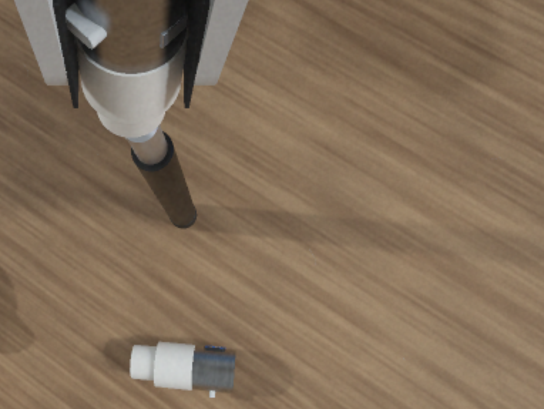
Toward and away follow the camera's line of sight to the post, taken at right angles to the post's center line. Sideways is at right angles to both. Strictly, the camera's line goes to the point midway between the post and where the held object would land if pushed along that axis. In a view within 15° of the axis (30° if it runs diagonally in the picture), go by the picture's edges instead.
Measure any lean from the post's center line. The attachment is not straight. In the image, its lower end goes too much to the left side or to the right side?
left
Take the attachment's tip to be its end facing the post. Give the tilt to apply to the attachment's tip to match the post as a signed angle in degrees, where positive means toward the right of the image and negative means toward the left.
+13°
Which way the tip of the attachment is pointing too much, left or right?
It points too much to the left.
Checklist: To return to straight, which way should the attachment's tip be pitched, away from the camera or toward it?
The tip should be pitched 4° away from the camera.
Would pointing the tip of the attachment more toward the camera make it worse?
Yes
